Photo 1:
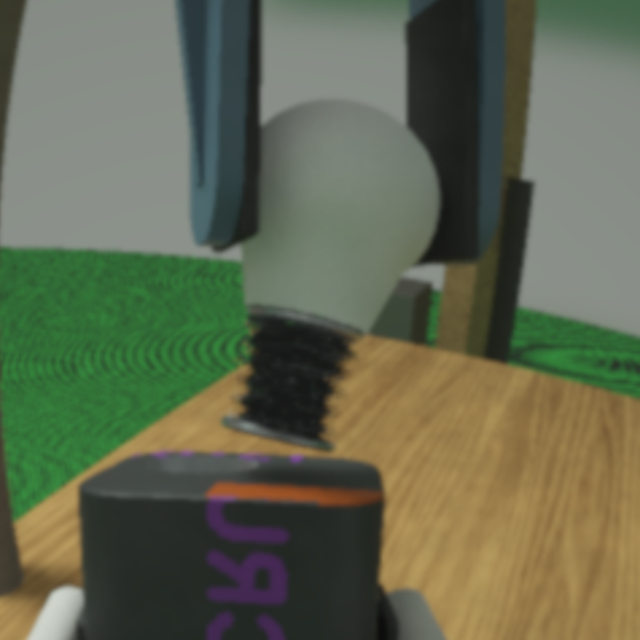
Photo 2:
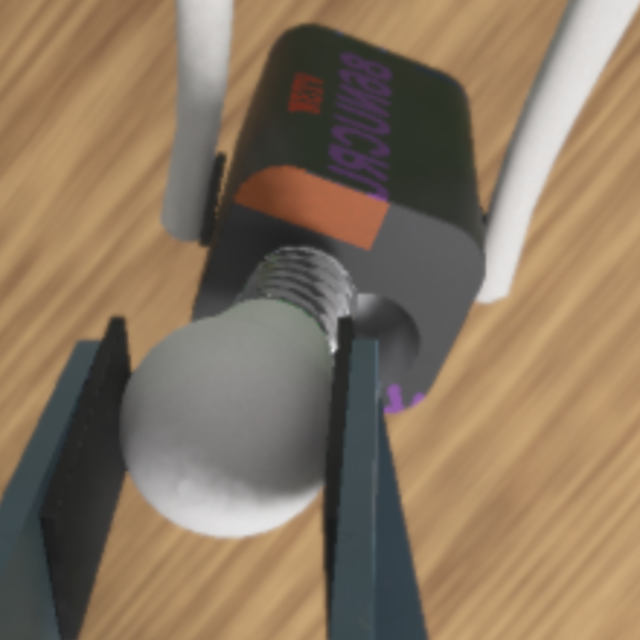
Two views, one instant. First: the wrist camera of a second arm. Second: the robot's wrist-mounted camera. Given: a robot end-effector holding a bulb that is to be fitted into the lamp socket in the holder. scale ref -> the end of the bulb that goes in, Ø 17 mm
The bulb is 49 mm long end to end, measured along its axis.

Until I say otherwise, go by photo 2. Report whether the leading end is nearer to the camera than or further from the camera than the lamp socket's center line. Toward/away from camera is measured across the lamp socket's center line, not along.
Nearer
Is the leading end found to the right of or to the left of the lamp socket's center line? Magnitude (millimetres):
9.6 mm left
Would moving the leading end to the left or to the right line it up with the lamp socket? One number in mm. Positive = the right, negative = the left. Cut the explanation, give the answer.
+9.6
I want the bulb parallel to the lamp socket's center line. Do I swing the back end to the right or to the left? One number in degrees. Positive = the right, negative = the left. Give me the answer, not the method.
+12
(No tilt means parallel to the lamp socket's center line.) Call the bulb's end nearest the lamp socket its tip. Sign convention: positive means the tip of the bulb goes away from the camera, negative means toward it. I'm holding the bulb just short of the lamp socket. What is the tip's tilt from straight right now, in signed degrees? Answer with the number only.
-2
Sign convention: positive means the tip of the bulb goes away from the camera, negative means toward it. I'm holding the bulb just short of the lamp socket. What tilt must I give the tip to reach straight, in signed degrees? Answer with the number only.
2
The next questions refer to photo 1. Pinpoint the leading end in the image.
(277, 438)
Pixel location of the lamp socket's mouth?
(200, 463)
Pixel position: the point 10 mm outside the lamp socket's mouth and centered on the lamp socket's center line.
(201, 398)
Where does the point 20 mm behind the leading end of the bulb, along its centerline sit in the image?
(310, 299)
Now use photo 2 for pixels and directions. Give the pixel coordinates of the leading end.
(306, 291)
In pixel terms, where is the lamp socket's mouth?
(364, 342)
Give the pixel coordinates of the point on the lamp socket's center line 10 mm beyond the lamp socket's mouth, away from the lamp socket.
(362, 376)
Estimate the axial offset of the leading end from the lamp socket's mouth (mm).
5.2
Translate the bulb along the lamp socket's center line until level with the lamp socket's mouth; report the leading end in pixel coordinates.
(308, 275)
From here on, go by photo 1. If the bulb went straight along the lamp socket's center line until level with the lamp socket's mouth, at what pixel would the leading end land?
(276, 475)
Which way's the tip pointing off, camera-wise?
Toward the camera.
